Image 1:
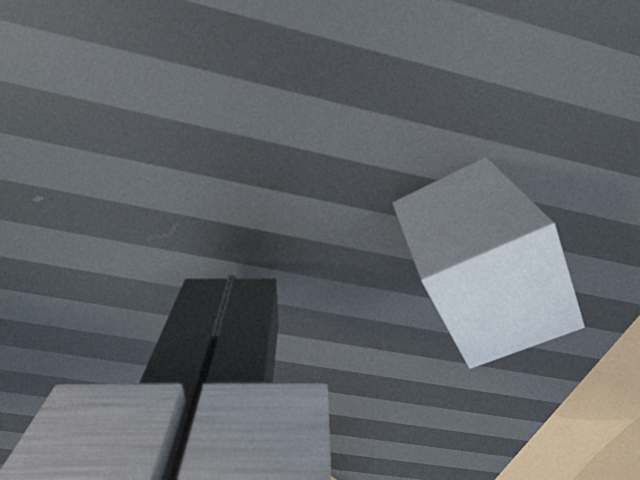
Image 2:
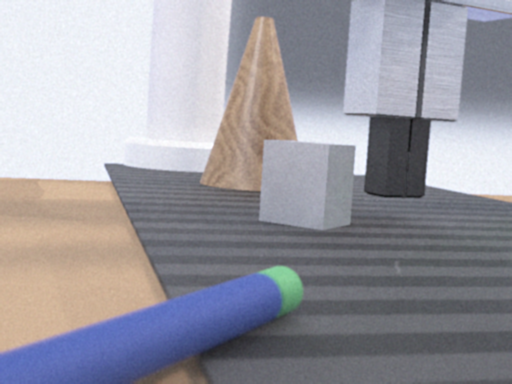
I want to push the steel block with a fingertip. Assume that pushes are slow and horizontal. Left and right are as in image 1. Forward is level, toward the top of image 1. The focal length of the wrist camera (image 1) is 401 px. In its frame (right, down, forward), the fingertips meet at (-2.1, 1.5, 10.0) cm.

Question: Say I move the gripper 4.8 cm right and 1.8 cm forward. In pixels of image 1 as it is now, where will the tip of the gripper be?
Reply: (437, 234)

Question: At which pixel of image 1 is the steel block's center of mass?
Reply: (478, 258)

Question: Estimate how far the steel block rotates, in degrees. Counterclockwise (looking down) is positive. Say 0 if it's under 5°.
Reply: -31
